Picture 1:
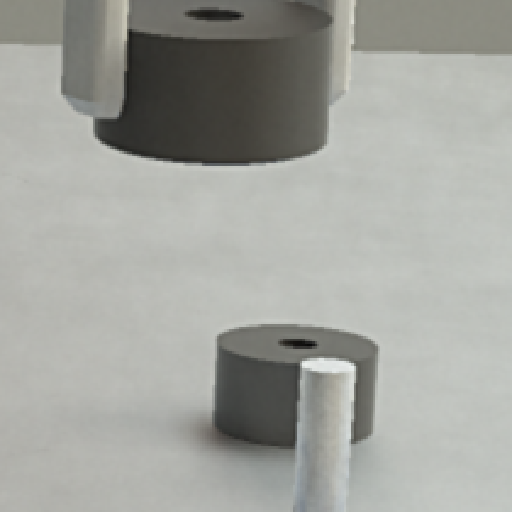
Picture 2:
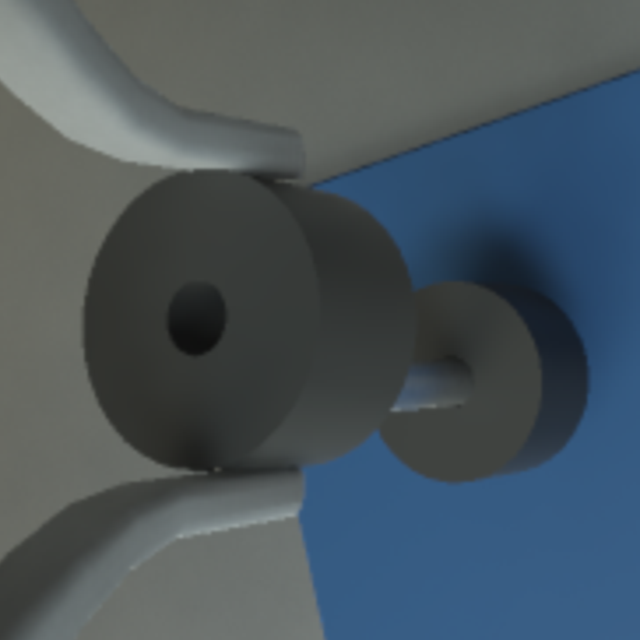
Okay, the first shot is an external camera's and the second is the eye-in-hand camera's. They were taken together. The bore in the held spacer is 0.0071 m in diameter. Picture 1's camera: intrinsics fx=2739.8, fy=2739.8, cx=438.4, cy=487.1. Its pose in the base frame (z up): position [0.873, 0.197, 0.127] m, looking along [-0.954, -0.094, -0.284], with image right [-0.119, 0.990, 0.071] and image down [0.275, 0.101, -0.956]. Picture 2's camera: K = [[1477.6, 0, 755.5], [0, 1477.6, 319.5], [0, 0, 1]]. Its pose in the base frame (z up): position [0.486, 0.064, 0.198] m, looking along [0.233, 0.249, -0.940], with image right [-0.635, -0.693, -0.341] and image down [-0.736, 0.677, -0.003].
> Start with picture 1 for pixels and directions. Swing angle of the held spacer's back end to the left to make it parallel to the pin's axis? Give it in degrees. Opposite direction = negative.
-1
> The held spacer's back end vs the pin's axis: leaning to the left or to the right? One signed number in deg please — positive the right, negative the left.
-1
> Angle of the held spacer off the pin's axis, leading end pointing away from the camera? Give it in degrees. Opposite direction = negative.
4
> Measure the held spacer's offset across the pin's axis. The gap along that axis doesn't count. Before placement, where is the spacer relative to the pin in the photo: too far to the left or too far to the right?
It's too far to the left.
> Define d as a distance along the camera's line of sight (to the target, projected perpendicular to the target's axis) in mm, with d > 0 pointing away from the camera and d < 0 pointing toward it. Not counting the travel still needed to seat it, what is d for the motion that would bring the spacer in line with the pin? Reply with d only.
-7
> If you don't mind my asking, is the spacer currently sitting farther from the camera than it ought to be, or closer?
farther
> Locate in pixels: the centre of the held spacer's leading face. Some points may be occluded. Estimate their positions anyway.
(211, 137)
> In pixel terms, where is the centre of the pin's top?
(328, 365)
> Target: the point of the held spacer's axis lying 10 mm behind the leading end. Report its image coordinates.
(213, 54)
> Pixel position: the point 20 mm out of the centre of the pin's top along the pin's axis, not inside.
(338, 202)
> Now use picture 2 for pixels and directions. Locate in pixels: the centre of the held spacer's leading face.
(302, 327)
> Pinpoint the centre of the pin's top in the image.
(328, 390)
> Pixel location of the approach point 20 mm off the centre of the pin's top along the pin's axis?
(216, 398)
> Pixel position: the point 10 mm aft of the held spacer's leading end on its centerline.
(233, 321)
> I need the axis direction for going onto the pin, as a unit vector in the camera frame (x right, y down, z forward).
[0.34, 0.00, 0.94]
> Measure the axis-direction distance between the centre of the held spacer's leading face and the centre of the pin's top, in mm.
26 mm
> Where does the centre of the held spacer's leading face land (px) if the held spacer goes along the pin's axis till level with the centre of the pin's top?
(438, 327)
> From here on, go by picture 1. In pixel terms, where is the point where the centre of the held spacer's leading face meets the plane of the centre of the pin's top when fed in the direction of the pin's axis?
(201, 343)
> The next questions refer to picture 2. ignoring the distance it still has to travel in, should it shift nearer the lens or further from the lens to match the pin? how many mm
further from the lens, 16 mm
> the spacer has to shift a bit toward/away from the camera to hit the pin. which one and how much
away, 16 mm
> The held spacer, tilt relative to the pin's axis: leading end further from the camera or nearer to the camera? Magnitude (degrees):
Nearer, 2 degrees
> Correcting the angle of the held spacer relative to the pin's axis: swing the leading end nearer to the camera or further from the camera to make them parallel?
Further
